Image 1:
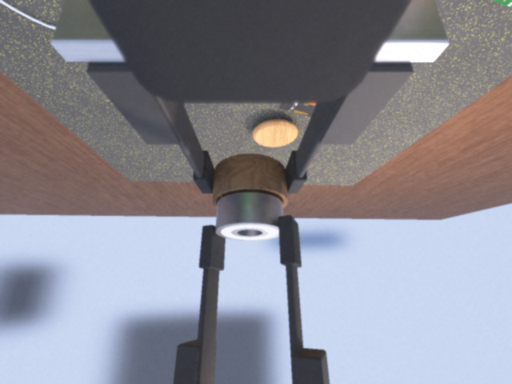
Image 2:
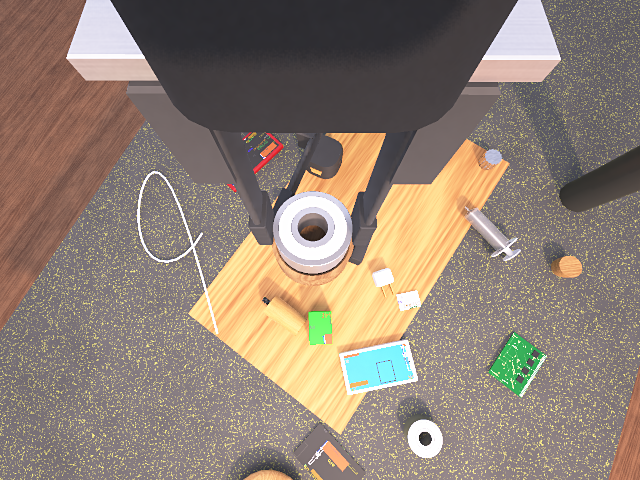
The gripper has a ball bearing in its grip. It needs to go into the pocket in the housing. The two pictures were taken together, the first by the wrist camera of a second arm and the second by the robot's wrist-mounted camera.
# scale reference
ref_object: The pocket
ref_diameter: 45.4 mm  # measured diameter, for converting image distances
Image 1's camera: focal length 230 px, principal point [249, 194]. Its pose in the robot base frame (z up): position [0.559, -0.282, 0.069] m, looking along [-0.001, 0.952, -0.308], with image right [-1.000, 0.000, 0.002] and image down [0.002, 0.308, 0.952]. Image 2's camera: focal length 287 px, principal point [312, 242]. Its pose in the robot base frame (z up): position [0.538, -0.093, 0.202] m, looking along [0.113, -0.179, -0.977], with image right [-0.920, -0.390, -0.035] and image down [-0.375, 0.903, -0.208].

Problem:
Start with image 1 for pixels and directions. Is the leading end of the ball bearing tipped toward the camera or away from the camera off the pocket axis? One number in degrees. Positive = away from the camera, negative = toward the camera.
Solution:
0
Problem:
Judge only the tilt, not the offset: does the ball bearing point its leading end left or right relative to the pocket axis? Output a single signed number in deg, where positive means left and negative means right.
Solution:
0
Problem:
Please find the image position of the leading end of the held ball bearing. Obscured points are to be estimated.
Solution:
[249, 205]
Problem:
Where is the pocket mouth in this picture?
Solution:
[249, 203]
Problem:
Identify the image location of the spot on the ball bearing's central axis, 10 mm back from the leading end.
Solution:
[249, 219]
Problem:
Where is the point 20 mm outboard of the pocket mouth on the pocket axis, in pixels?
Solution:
[249, 231]
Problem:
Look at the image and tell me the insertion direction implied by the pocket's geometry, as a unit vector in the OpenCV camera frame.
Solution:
[0.00, -0.91, 0.41]
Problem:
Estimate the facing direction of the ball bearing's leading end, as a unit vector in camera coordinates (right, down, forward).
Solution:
[0.01, -0.91, 0.41]
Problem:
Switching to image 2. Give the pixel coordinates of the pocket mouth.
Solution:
[312, 238]
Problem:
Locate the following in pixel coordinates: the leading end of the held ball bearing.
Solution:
[312, 238]
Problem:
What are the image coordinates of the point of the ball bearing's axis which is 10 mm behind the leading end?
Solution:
[312, 232]
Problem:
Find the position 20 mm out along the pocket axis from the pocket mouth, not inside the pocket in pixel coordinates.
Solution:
[313, 227]
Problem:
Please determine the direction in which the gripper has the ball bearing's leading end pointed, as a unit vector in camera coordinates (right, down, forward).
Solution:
[0.00, 0.31, 0.95]
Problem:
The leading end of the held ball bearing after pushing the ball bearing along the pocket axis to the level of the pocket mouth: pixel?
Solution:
[312, 238]
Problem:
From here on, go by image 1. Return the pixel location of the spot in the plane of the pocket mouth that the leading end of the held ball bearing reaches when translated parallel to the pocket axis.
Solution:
[249, 203]
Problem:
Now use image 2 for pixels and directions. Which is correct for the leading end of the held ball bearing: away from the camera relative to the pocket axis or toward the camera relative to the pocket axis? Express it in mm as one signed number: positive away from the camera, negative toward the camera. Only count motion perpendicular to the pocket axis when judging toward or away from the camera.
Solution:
-0.1
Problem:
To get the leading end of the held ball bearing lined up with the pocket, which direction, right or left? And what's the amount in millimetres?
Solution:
0.0 mm
